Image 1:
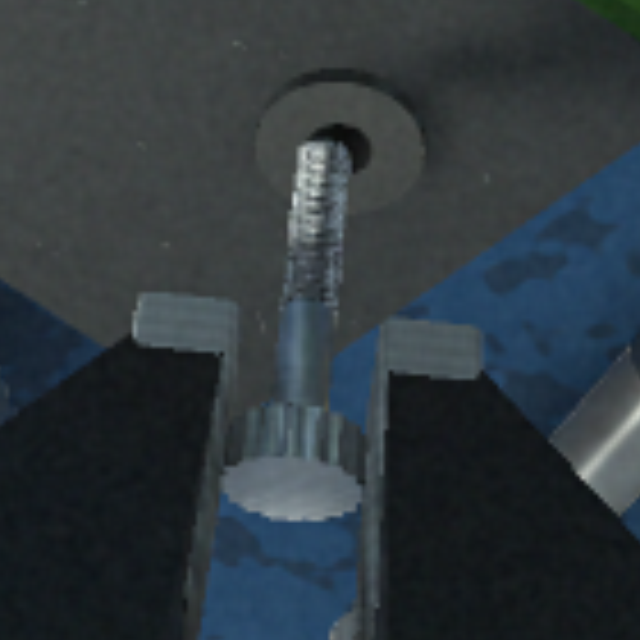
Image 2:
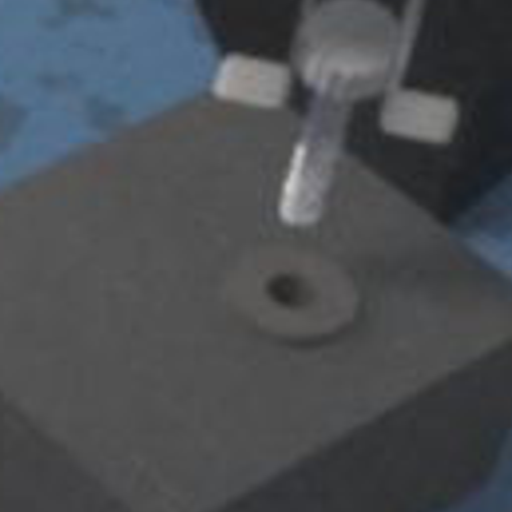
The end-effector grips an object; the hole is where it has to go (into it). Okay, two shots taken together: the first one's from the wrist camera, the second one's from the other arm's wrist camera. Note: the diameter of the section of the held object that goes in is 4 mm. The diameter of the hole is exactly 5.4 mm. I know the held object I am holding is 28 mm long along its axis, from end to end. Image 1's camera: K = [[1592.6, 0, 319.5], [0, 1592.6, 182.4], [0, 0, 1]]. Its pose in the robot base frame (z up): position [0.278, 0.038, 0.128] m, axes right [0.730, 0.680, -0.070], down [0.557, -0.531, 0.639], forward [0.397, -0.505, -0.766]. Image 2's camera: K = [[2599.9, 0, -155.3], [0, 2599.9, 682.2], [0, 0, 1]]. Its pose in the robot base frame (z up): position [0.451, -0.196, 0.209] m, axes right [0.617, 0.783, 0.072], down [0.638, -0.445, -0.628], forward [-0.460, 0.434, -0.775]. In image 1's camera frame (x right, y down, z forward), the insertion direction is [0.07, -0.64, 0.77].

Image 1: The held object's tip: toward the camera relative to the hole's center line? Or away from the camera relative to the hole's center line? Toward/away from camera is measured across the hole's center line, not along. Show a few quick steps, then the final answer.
Image 1: tip at (324, 154), hole at (339, 150)
Image 2: tip at (299, 210), hole at (291, 290)
Let g be the gap along the axis, d the offset away from image 1's camera, and s the offset to the right in image 1
s ≈ -1.1 mm
In image 1 it looks 0.4 mm out along the axis: 0.63 g + 0.78 d + 0.01 s = 0.4
In image 2 it looks 8.2 mm out along the axis: 0.76 g - 0.65 d + 0.04 s = 8.2
Solving: g = 6.7 mm, d = -4.9 mm
Answer: toward
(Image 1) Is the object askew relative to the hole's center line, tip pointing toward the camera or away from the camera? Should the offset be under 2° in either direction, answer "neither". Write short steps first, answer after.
If it were straight, the object would be seen about 39° from end-on
It's seen about 52° from end-on
Its tail end leans 52 - 39 = 13° away from the camera, so its tip points toward the camera
Answer: toward
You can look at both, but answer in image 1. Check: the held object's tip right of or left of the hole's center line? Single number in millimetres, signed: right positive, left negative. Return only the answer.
-1.1
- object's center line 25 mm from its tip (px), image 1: (295, 454)
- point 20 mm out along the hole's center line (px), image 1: (322, 326)
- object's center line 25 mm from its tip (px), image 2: (347, 52)
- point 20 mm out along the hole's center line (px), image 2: (333, 139)
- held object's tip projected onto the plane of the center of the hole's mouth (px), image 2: (286, 258)
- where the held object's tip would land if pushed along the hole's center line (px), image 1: (330, 101)
